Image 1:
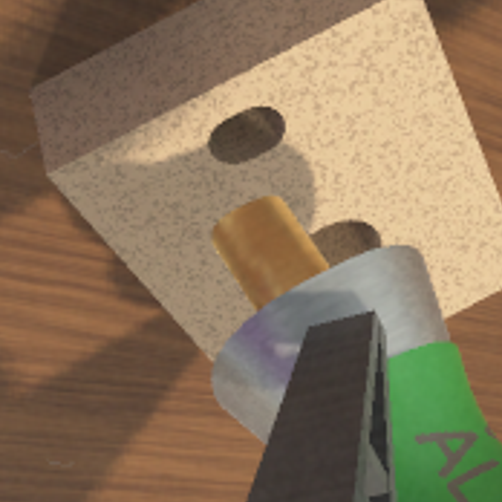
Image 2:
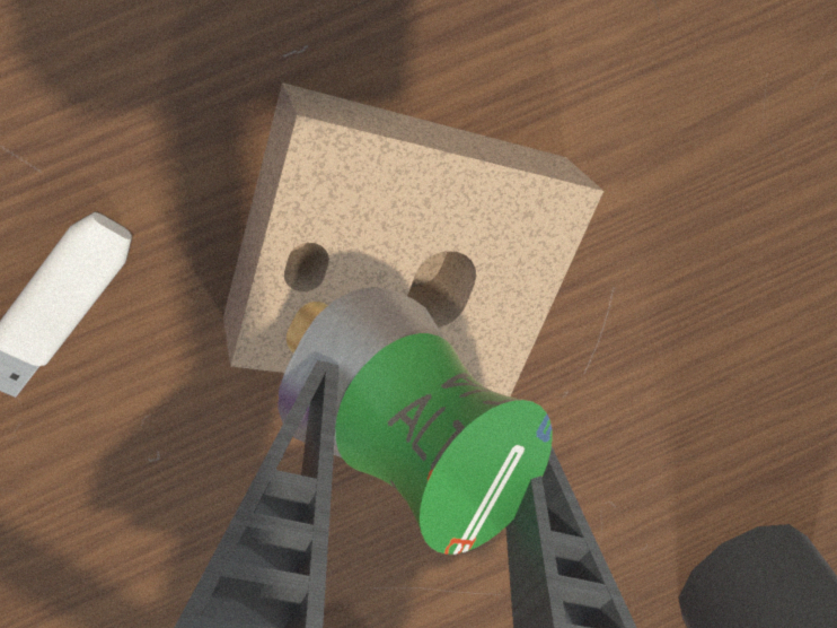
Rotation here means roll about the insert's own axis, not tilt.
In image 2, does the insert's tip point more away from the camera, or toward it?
Away
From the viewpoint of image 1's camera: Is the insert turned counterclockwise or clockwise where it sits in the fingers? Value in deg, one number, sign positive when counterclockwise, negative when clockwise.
-11
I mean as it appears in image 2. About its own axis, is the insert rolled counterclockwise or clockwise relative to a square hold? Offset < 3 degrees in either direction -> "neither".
Clockwise
